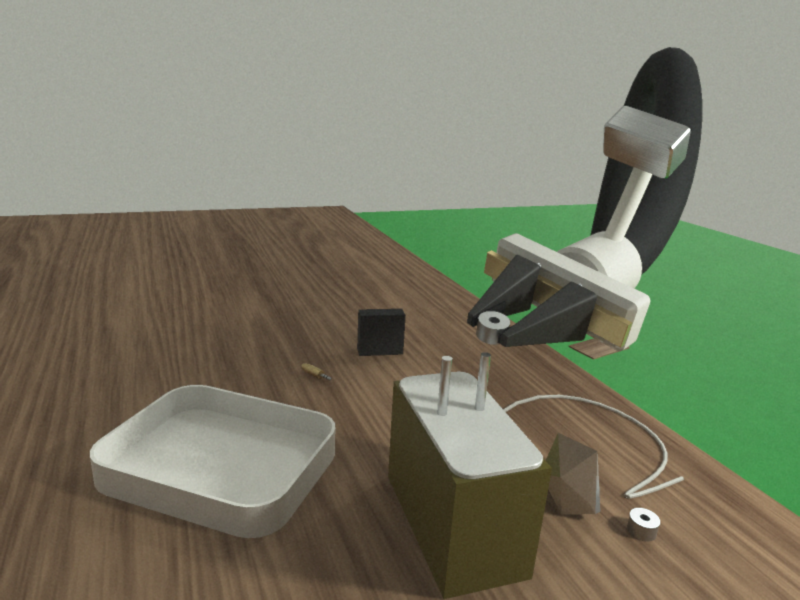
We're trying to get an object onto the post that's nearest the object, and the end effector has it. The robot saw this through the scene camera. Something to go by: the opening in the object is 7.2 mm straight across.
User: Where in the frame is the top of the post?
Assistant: (485, 354)
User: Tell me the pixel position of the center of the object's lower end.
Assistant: (491, 335)
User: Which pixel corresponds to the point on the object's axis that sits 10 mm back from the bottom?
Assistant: (493, 322)
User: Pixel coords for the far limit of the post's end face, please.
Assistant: (486, 352)
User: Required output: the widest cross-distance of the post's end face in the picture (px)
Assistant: 10
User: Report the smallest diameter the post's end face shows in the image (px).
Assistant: 4
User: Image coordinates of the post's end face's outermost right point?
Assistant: (491, 355)
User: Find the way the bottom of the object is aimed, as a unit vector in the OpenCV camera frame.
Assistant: [-0.07, 0.84, 0.54]
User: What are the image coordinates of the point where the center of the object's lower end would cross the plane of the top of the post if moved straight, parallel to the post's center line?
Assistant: (489, 353)
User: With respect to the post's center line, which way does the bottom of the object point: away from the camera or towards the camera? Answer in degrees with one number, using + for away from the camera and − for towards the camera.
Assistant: 11
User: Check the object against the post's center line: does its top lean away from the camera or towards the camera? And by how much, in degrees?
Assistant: 11° towards
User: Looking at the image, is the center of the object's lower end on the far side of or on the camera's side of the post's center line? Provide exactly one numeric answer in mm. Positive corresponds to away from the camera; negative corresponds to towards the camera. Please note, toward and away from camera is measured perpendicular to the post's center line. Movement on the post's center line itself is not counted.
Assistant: 3
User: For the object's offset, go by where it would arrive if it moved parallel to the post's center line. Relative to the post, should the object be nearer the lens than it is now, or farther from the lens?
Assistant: Nearer
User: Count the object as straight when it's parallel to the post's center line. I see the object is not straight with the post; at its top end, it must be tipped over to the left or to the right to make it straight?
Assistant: It must be tipped to the left.
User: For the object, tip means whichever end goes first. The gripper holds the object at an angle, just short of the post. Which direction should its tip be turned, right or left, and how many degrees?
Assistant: Right, 3 degrees
